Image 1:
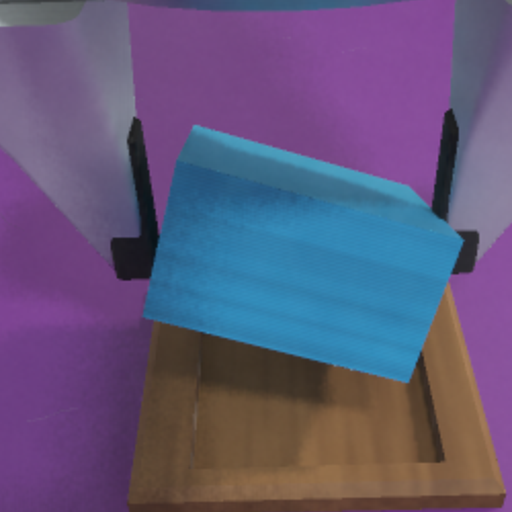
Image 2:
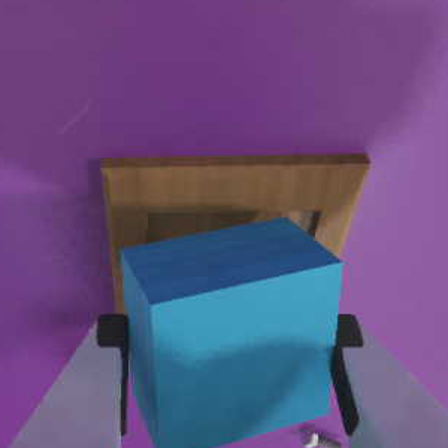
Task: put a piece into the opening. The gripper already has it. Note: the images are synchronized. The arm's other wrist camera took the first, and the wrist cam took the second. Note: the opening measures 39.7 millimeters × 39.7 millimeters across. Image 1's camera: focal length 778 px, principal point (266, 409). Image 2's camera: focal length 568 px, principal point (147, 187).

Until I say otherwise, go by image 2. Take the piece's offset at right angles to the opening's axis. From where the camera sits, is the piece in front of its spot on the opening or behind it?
in front

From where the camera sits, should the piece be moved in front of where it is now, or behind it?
behind

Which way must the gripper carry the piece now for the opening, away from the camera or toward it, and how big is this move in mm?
Away from the camera, 3.4 mm.

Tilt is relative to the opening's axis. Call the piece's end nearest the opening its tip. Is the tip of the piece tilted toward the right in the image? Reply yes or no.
no

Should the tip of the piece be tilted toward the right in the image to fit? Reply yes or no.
yes

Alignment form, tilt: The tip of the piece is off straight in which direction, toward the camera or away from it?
The tip is off straight by 18.5° away from the camera.

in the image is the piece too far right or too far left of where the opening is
too far left

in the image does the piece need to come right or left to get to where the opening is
right

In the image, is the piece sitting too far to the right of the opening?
No
